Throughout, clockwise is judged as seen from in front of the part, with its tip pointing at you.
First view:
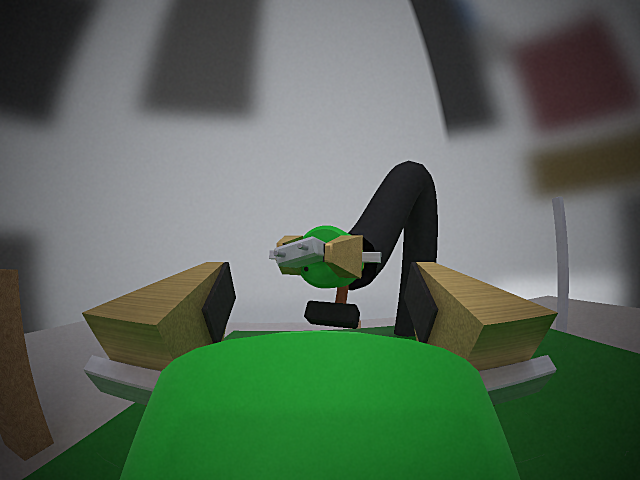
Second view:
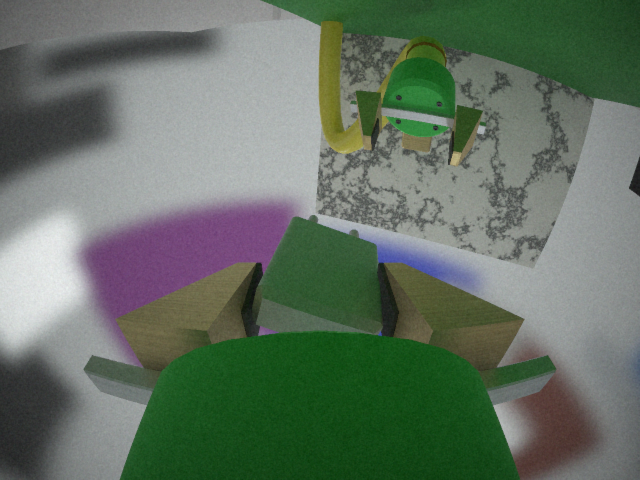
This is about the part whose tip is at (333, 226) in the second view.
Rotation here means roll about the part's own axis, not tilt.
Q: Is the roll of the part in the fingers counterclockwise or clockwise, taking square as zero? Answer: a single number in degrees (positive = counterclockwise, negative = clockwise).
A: 18
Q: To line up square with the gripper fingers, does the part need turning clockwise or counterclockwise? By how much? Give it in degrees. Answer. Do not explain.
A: 18 degrees clockwise
